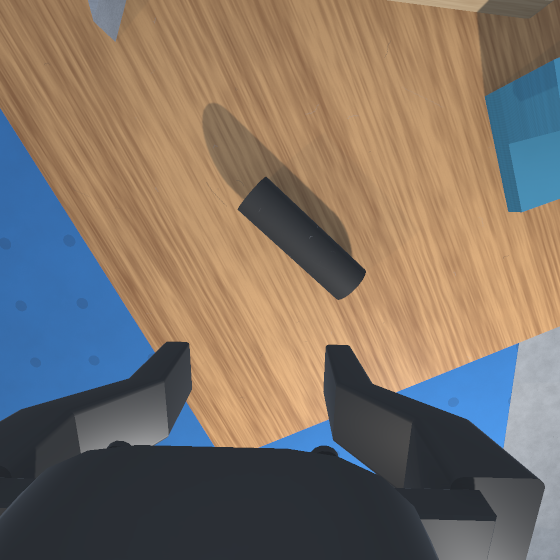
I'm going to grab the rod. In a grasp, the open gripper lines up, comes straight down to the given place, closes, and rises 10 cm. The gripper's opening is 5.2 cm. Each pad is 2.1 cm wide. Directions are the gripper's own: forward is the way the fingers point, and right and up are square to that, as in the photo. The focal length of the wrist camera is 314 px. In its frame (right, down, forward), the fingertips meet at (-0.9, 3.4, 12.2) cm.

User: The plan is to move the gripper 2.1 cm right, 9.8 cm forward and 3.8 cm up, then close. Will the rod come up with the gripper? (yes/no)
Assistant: no

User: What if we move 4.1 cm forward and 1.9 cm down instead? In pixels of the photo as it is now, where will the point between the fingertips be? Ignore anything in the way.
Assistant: (264, 360)

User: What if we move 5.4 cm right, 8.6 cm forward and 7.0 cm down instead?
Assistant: (344, 397)
